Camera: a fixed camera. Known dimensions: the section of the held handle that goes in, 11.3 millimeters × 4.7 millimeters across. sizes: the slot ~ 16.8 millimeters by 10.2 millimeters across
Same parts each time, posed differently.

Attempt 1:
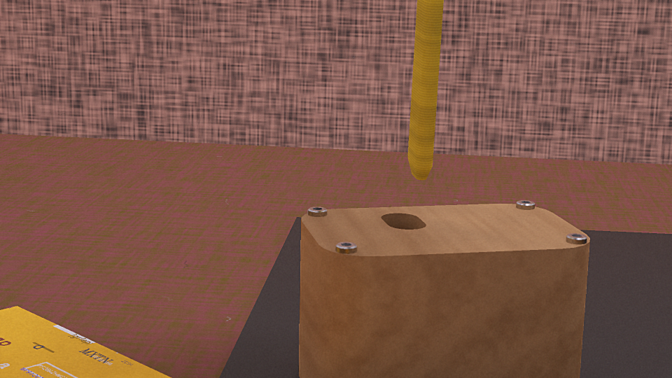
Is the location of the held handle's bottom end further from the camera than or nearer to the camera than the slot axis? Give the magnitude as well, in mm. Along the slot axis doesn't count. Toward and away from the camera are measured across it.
further, 1.2 mm
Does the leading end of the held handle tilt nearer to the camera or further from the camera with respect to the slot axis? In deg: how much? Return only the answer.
further, 5°
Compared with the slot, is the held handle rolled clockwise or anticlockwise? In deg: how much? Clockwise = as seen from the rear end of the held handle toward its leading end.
0°
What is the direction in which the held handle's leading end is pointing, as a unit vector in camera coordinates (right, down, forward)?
[-0.04, 0.95, 0.31]

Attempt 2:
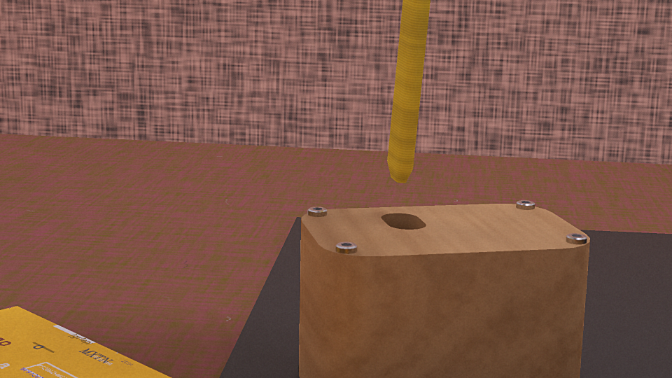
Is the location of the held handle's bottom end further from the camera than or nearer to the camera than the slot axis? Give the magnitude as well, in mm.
further, 4.0 mm
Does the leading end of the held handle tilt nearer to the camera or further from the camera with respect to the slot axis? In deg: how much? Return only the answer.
further, 3°
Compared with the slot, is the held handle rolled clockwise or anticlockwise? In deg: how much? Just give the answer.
anticlockwise, 4°
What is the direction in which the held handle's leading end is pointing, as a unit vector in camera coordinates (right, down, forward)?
[-0.08, 0.96, 0.28]

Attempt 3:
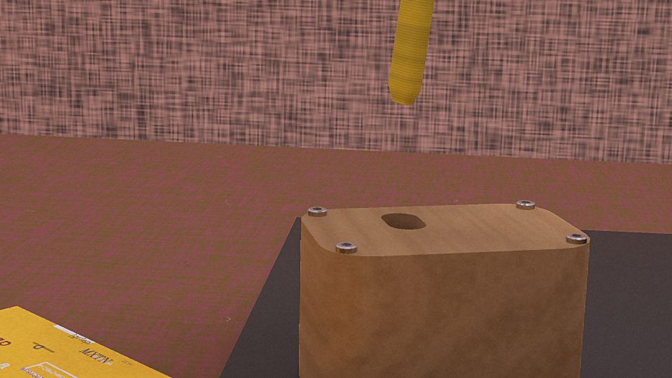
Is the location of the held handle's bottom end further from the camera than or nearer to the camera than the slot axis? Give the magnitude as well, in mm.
nearer, 2.4 mm
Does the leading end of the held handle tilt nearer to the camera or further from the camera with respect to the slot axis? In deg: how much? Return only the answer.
nearer, 2°
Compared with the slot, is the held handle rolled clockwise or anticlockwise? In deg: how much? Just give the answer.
anticlockwise, 17°
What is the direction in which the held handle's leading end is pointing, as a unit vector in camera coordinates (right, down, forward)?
[-0.14, 0.97, 0.20]

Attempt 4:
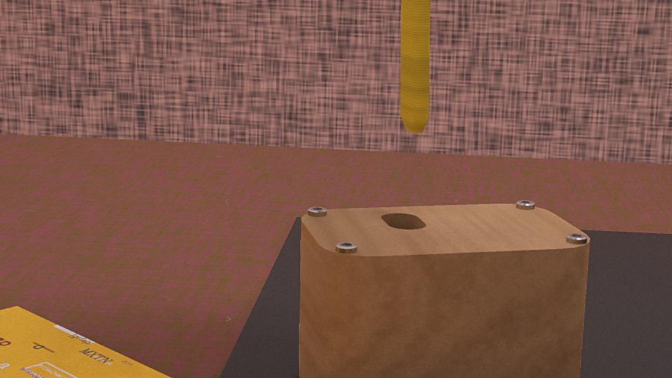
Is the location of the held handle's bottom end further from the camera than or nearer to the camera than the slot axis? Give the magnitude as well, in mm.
further, 7.0 mm
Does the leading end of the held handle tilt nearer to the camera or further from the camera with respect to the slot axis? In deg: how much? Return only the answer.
further, 1°
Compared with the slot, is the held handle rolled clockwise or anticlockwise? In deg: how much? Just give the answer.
anticlockwise, 9°
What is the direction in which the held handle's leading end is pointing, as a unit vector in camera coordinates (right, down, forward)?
[0.00, 0.97, 0.25]

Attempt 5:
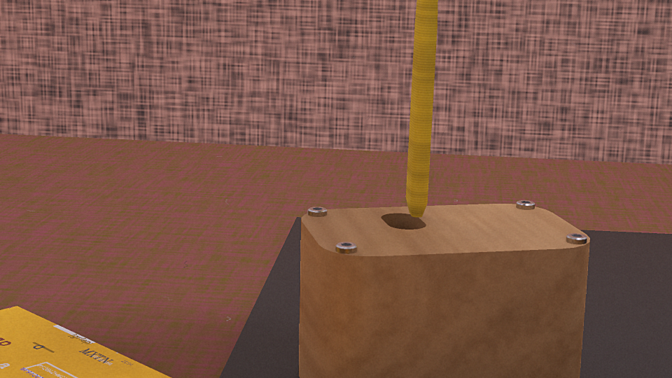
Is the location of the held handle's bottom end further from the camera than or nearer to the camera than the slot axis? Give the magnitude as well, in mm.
further, 2.4 mm
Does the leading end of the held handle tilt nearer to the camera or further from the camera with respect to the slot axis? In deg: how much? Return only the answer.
nearer, 2°
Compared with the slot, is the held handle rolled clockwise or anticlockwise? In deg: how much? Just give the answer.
clockwise, 7°
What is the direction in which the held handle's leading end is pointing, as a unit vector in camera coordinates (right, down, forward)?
[-0.04, 0.98, 0.20]
